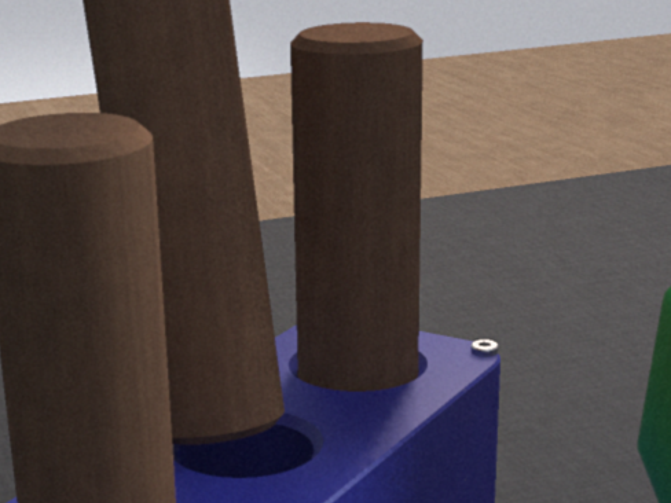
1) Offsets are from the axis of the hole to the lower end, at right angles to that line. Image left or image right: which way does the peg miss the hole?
Image left
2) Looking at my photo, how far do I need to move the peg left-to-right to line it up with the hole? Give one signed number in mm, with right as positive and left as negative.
+5 mm
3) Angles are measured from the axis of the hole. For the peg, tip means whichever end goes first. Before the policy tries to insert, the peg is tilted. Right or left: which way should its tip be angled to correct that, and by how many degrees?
Left, 5 degrees
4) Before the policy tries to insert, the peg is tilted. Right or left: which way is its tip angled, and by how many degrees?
Right, 5 degrees
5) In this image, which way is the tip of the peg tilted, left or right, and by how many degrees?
Right, 5 degrees
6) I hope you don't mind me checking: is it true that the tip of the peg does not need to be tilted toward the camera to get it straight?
Yes
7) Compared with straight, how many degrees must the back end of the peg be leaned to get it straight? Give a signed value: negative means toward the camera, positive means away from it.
-12°
